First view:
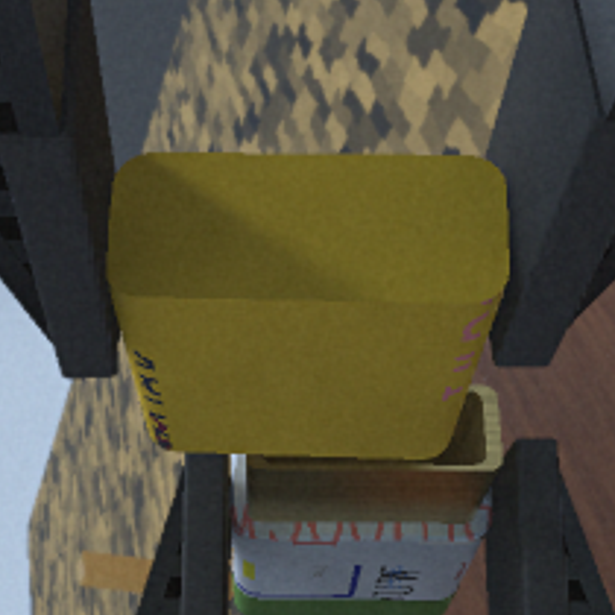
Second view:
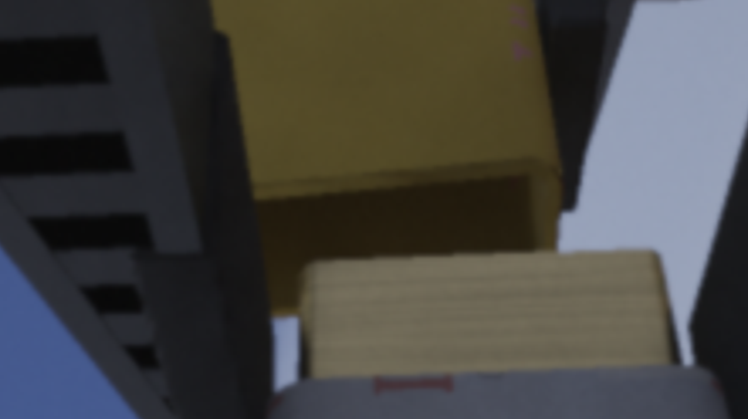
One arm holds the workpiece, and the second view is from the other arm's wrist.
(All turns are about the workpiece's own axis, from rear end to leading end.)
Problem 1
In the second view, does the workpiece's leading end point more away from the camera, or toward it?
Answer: toward

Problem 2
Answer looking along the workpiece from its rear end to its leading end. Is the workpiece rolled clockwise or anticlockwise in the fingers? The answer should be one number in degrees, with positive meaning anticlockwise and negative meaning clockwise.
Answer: -5

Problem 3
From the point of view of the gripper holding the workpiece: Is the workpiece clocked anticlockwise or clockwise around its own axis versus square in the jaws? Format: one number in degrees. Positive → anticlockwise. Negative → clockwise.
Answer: -5

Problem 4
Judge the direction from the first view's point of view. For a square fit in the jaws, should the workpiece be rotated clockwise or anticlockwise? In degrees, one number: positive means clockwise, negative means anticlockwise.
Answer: -5
